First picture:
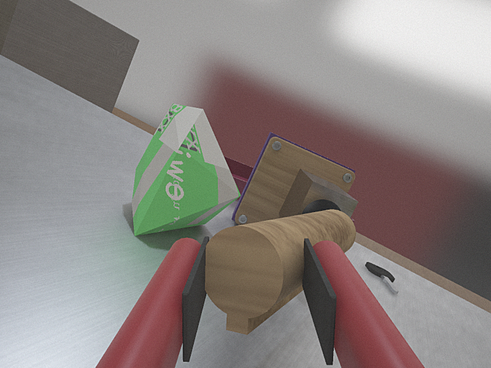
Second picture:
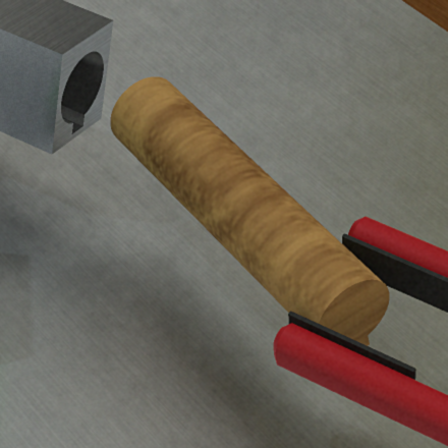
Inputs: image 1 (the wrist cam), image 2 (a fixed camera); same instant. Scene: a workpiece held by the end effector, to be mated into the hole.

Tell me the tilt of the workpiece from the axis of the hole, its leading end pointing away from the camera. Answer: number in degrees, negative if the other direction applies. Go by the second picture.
22

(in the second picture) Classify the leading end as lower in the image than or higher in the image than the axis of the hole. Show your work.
Leading end at (143, 110), hole at (82, 87)
Gap along the axis ≈ 20.9 mm
Pushed straight in, it lands at (85, 86)
Its miss has a component of 2.8 px up in the image
Scale that way ≈ 3.31 px/mm
Offset = 2.8 / 3.31 = 0.8 mm
=> Higher

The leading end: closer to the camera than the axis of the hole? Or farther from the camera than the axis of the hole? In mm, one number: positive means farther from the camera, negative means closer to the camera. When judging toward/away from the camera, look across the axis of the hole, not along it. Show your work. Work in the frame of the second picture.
The second picture: leading end at (143, 110), hole at (82, 87)
The first picture: leading end at (332, 232), hole at (321, 219)
Let g be the gap along the axis, d the offset away from the second picture's camera, and s the offset downward in the second picture
s ≈ -0.8 mm
In the second picture it looks 19.5 mm out along the axis: 0.9 g + 0.44 d = 19.5
In the first picture it looks 8.0 mm out along the axis: 0.31 g + 0.95 d - 0.07 s = 8.0
Solving: g = 20.9 mm, d = 1.5 mm
=> 1.5

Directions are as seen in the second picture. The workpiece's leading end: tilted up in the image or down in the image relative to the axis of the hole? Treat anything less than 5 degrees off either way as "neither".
Up

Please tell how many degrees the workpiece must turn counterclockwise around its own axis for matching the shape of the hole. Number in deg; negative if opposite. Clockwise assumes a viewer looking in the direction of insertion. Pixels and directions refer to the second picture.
-23

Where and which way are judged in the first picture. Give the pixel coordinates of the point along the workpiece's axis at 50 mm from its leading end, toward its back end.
(304, 244)

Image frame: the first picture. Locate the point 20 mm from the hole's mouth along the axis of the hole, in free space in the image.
(329, 229)

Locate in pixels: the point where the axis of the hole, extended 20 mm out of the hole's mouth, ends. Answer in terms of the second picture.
(137, 110)

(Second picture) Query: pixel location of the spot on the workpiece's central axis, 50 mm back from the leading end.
(234, 199)

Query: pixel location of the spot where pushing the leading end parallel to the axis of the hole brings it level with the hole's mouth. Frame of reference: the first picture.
(324, 221)
